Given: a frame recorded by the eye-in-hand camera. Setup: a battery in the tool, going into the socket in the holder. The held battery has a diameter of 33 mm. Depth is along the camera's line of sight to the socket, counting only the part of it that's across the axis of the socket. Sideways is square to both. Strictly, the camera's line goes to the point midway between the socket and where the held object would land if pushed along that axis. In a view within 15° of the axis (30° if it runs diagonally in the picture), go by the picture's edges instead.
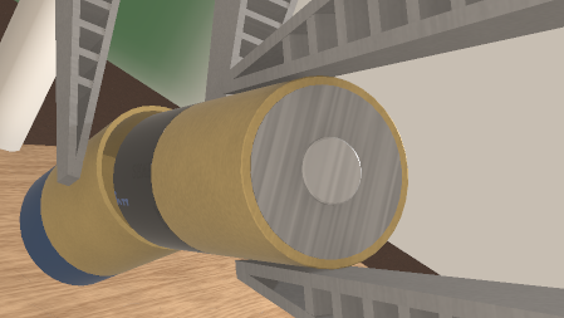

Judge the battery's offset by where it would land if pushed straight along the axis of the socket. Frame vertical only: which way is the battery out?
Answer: Toward the bottom
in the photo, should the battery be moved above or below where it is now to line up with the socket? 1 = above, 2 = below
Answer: 1
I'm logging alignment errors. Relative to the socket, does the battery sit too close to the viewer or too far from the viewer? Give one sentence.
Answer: It sits too close to the viewer.
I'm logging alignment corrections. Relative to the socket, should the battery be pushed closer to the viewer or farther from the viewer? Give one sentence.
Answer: It should be pushed farther from the viewer.
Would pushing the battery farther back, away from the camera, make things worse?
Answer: No
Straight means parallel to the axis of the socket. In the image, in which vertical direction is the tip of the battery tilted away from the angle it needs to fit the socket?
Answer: Up
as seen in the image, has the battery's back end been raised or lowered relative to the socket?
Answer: it's been lowered.
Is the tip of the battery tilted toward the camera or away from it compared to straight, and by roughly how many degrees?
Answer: Away from the camera, 11.0°
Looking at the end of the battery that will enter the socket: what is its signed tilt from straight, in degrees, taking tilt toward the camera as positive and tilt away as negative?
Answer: -11.0°
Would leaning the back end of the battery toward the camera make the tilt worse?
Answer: Yes
